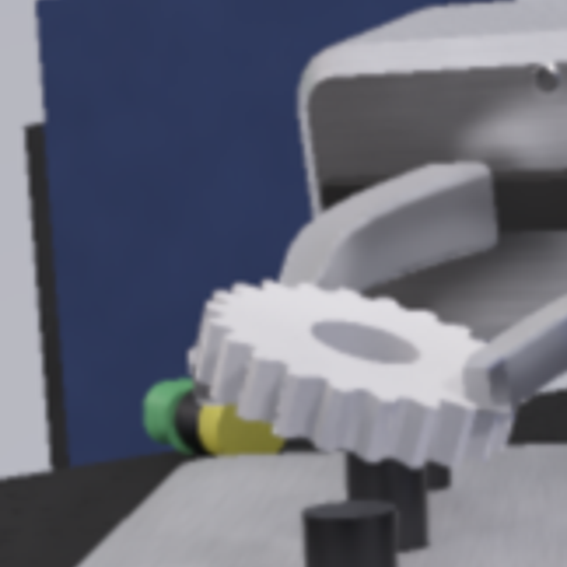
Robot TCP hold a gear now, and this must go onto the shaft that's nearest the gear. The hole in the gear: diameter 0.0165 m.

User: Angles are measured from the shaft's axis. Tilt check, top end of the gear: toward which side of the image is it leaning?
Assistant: Right
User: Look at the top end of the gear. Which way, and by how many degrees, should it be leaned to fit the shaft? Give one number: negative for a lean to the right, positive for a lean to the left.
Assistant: +16°
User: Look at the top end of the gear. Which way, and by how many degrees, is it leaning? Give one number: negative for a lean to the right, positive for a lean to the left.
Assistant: -16°
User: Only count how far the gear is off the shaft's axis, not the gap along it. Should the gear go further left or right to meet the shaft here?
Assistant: left
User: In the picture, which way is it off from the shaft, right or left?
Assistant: right
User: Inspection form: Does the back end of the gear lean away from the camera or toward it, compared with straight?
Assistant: The back end leans 12° toward the camera.
